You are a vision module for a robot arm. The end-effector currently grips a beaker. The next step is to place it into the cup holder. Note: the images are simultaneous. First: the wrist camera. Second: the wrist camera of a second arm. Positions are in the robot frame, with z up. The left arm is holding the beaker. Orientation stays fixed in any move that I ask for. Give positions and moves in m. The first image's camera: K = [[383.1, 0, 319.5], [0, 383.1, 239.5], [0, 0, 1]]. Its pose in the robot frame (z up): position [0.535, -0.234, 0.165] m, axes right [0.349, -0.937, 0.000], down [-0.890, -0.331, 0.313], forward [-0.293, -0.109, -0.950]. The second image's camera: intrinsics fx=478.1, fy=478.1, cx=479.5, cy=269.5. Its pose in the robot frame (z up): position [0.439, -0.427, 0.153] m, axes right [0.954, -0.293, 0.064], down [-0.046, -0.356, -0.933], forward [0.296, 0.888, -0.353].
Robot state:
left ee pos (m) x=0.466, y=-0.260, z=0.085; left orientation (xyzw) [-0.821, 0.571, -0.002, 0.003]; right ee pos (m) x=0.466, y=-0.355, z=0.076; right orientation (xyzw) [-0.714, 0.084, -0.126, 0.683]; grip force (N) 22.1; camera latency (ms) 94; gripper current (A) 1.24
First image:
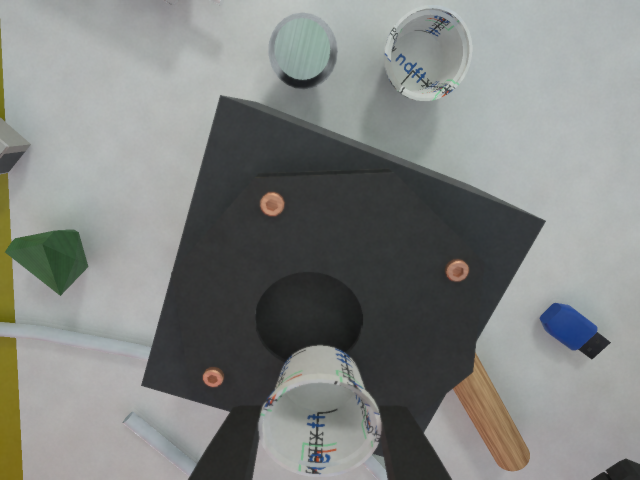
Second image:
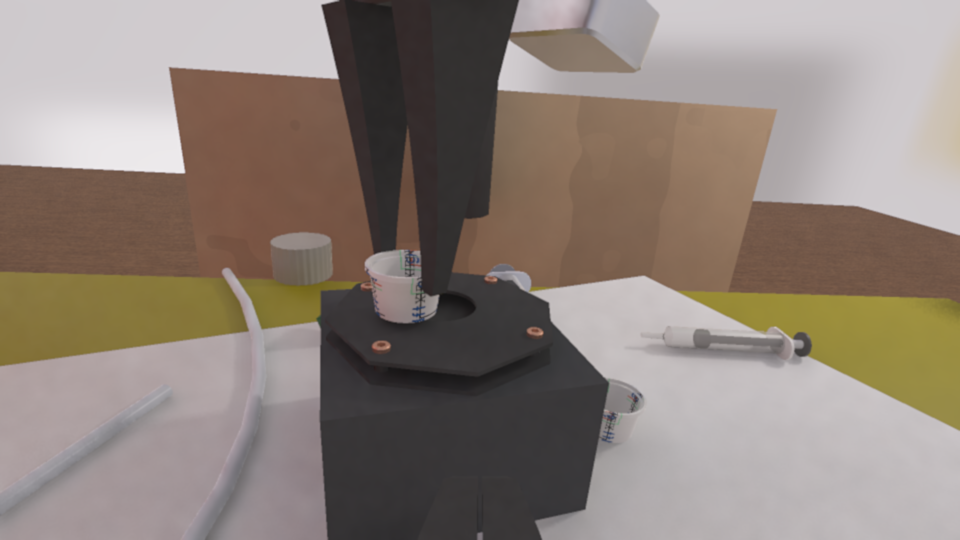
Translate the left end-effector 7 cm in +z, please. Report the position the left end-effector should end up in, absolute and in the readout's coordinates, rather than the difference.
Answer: x=0.466, y=-0.260, z=0.155
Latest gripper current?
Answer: 1.24 A
